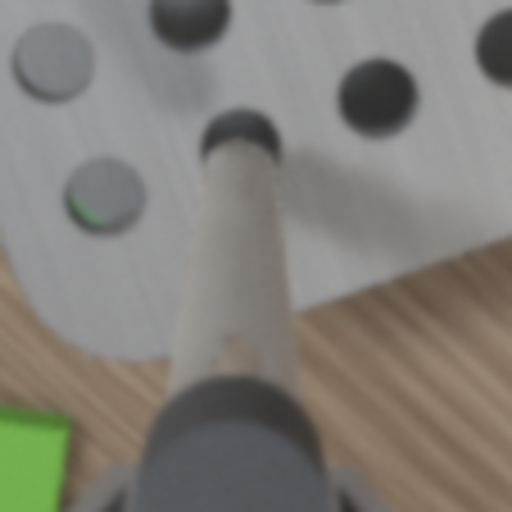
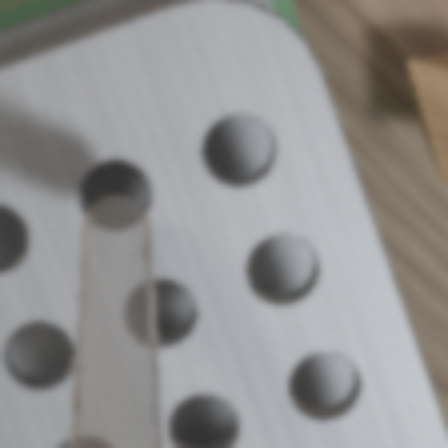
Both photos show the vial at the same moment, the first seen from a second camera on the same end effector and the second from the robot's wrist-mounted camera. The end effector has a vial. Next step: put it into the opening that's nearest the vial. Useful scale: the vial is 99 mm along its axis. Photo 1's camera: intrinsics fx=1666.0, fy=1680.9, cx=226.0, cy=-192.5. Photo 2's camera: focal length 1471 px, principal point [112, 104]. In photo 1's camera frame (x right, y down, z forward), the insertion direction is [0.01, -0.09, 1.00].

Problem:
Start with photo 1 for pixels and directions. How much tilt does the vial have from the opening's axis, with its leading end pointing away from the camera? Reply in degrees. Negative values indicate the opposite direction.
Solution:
8

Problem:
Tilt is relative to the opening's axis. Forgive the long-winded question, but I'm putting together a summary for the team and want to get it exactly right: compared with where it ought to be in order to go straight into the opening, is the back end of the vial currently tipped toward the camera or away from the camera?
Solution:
Toward

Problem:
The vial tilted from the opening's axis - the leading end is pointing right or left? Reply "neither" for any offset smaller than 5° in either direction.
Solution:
neither
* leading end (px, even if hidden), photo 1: [239, 177]
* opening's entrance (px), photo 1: [241, 149]
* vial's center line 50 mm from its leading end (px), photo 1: [236, 287]
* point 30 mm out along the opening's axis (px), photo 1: [241, 241]
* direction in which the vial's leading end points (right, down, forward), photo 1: [0.01, 0.05, 1.00]
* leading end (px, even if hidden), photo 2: [116, 224]
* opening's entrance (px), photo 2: [115, 195]
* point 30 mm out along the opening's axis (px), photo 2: [113, 260]
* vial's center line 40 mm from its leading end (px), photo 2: [116, 391]
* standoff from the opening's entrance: 12.3 mm
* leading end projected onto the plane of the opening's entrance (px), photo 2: [117, 200]
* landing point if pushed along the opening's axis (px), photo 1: [239, 143]
